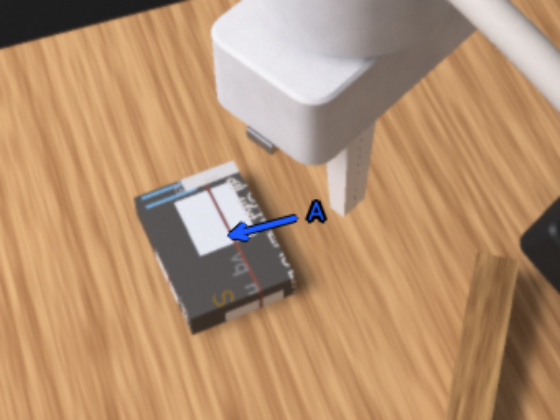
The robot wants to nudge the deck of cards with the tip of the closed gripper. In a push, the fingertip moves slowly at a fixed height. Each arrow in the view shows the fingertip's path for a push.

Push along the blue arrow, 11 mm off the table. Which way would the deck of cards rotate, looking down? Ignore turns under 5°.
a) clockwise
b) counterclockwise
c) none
c
